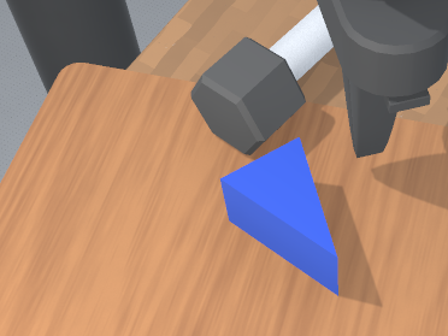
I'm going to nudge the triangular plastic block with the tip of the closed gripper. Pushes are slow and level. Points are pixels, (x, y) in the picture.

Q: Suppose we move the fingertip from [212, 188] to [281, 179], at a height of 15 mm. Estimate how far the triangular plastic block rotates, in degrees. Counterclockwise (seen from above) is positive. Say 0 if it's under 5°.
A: -15

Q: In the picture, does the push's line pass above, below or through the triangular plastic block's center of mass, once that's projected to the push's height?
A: Above it

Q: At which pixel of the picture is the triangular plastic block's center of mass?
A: [287, 210]

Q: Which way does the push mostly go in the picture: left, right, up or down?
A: right
